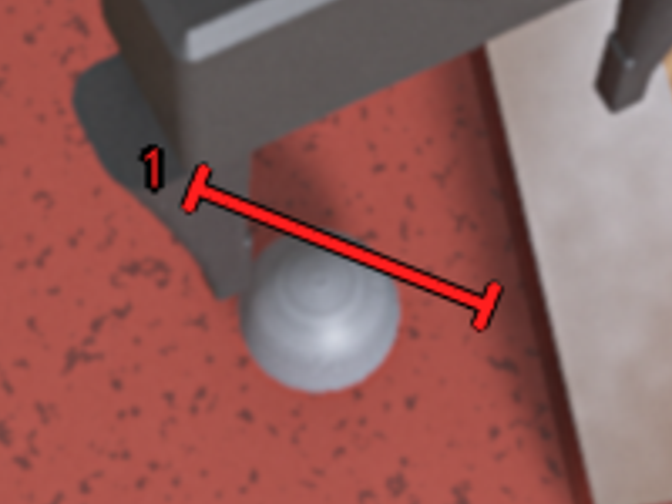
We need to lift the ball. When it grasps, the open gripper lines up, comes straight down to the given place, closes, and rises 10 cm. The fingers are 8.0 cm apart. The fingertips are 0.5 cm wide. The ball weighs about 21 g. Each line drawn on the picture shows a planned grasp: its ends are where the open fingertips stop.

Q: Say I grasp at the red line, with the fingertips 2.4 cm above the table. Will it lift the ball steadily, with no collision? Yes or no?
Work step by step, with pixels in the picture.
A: Open fingertips: [196, 188] and [487, 306]
Way in: clear.
The fingers overlap it by 1.1 cm from their tips.
They meet a corner or a slope.
That's too steep for friction to hold.
Answer: No
